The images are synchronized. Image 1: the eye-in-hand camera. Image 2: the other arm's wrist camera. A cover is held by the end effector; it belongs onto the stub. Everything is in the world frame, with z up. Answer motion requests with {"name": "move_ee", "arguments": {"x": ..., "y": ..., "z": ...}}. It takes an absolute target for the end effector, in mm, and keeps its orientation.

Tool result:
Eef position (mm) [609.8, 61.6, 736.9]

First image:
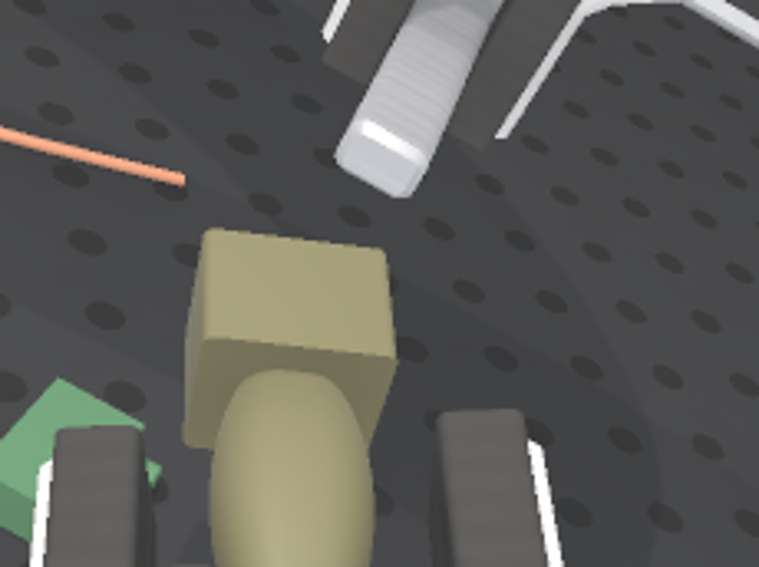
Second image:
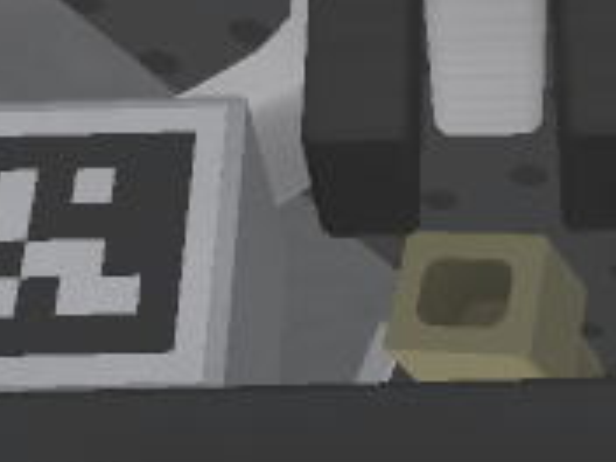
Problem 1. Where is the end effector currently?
[609.8, 61.6, 736.9]
